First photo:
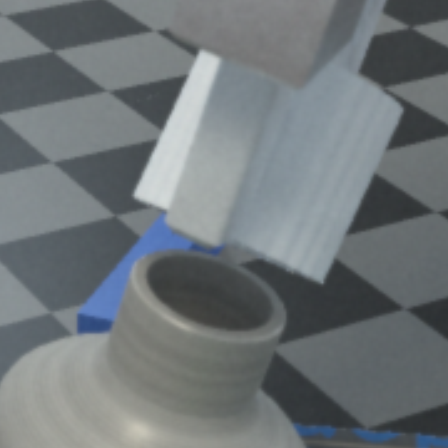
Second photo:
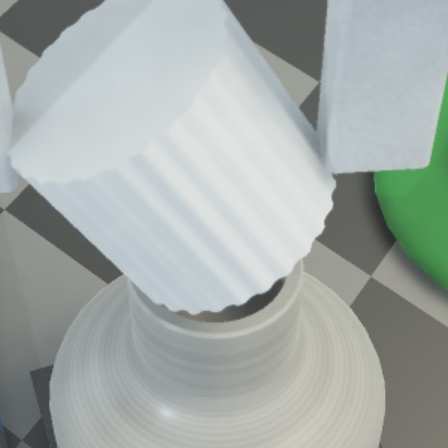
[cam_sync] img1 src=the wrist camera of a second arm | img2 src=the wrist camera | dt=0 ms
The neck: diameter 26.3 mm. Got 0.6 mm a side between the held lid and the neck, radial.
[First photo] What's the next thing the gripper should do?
Swing the held lid's back end 4.7° left and 28.9° closer to the camera, pivoting on its leading end. Shift the held lid 2.0 mm farther from the camera. Then guide it straight on.
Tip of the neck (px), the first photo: (209,292)
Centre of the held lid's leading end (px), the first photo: (227,240)
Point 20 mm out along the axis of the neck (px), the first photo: (248,187)
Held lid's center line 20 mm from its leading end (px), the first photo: (280,124)
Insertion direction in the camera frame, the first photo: [-0.25, 0.82, 0.51]
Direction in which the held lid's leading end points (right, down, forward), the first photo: [-0.42, 0.91, 0.04]
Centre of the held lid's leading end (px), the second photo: (228,212)
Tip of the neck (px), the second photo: (214,263)
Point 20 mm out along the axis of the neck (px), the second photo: (213,167)
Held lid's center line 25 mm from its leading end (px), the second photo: (131,99)
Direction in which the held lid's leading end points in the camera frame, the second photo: [0.53, 0.58, 0.62]
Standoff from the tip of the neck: 11.0 mm
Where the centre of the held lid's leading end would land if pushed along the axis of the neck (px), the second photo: (228,262)
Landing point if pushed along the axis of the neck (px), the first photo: (205,297)
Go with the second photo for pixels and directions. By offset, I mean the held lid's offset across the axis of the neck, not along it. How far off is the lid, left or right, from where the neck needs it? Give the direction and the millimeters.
2.0 mm right
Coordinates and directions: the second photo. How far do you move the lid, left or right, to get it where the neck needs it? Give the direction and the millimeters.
2.0 mm left
